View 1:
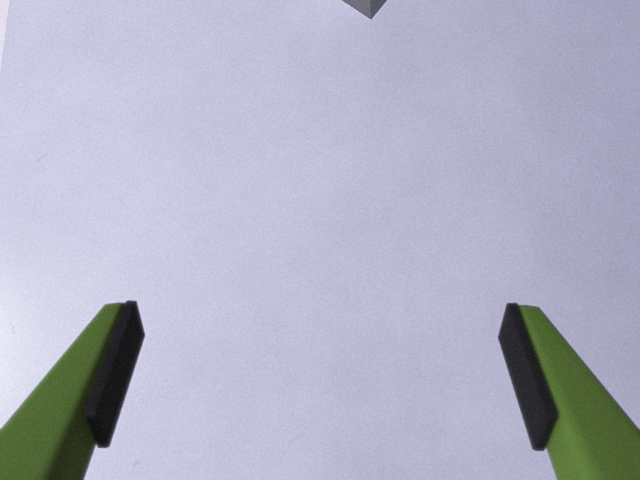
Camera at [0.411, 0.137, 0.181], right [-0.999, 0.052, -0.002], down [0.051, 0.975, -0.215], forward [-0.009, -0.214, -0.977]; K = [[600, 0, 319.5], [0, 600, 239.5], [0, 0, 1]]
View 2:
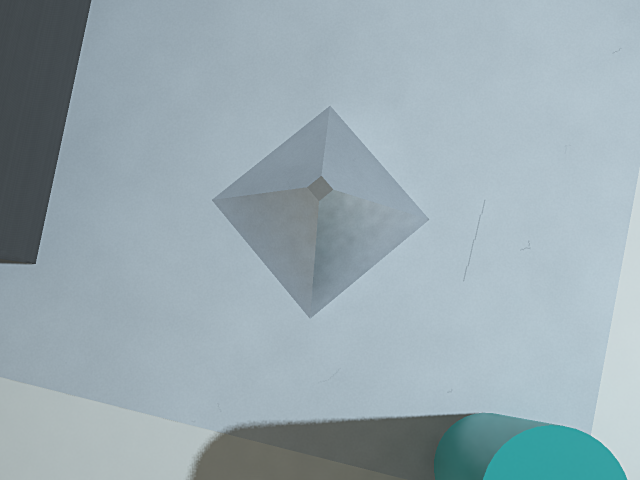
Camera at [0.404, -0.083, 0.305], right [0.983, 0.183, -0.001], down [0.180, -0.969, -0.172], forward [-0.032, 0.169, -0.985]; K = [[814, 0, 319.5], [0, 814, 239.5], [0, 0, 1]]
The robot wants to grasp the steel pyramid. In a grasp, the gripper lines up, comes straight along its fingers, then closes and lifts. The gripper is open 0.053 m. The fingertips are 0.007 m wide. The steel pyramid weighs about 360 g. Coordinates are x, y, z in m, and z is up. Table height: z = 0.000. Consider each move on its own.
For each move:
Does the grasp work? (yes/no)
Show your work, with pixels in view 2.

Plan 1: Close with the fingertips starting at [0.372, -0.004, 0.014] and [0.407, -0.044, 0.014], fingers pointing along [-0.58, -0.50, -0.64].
Open fingertips: [275, 153] and [348, 276]
Their height above the table: 0.014 m
Way in: clear.
The fingers overlap it by 0.020 m from their tips.
They meet a corner or a slope.
That's too steep for friction to hold.
Answer: no

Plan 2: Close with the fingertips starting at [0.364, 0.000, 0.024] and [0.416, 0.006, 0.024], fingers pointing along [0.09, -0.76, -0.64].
Open fingertips: [252, 131] and [399, 141]
Their height above the table: 0.024 m
Way in: clear.
Between the pads: nothing. They close 0.004 m short of it.
Answer: no
